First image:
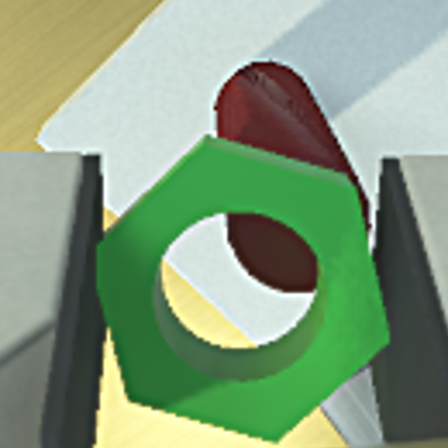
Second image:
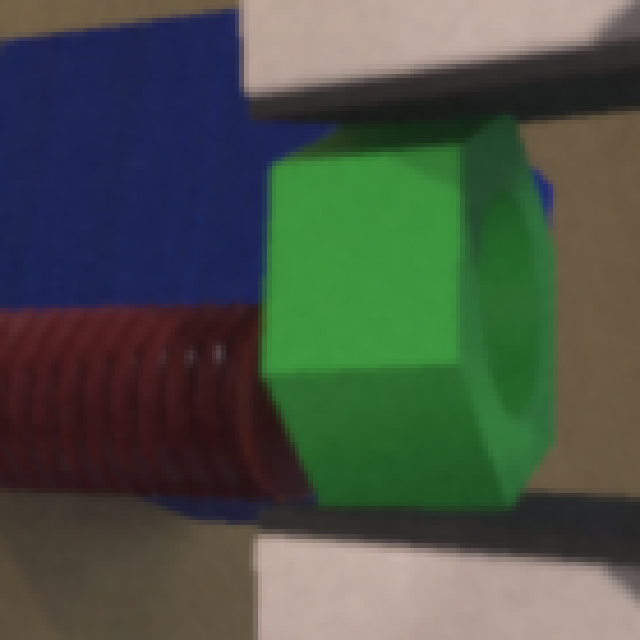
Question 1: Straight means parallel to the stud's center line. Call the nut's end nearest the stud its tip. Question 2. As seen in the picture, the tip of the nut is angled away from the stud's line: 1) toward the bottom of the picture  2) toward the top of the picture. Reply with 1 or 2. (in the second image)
1
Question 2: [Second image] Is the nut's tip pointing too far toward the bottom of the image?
Yes
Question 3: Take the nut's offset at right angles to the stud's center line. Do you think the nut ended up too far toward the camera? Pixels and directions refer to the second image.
Yes
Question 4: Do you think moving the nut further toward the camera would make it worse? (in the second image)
Yes
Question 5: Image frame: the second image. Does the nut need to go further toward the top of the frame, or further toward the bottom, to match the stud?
Further toward the bottom
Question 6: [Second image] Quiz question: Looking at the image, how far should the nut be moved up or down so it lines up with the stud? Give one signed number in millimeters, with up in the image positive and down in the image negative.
-4.8 mm
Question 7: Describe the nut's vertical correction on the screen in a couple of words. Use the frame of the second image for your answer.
Move it down
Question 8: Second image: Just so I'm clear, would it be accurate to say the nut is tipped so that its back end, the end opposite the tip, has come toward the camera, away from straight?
No
